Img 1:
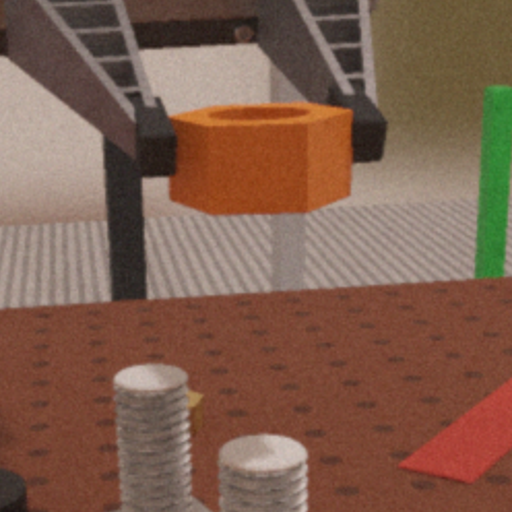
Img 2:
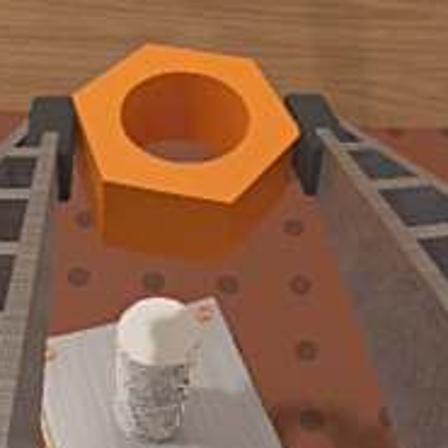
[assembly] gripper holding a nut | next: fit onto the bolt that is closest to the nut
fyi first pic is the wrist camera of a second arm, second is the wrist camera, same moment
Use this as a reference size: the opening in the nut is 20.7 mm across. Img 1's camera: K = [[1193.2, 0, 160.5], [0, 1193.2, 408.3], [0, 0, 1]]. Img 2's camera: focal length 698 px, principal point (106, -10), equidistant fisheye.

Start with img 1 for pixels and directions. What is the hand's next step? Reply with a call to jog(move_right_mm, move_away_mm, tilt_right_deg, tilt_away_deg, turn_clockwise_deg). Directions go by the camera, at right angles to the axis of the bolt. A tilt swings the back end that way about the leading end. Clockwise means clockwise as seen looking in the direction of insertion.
jog(-0.1, 0.2, 0, 0, 0)
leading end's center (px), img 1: (259, 198)
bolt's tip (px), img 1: (262, 450)
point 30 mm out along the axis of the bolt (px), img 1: (260, 319)
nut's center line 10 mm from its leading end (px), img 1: (258, 149)
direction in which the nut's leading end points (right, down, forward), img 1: [0.04, 0.93, 0.36]
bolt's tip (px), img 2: (159, 330)
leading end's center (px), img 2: (177, 183)
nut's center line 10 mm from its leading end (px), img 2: (181, 144)
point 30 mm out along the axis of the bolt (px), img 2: (168, 263)
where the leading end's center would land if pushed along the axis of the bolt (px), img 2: (159, 330)
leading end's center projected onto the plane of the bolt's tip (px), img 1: (262, 450)

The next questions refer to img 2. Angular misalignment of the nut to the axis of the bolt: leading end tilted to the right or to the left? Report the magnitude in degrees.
0 deg

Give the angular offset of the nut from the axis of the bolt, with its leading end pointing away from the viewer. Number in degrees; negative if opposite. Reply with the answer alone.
0

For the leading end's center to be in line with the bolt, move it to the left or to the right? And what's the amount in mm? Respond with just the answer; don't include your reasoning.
0 mm
